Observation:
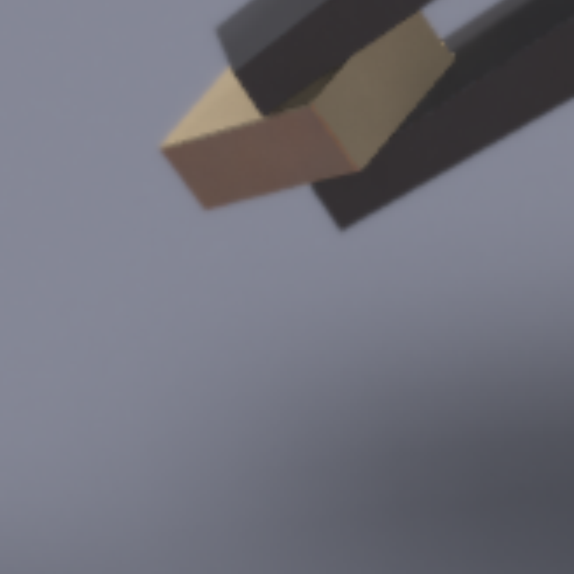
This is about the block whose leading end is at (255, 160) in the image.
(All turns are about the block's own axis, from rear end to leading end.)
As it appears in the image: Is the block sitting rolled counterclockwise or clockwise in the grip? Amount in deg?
counterclockwise, 1°

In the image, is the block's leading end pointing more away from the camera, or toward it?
toward

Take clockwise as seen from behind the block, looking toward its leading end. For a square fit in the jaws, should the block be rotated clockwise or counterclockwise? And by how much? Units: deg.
counterclockwise, 1°
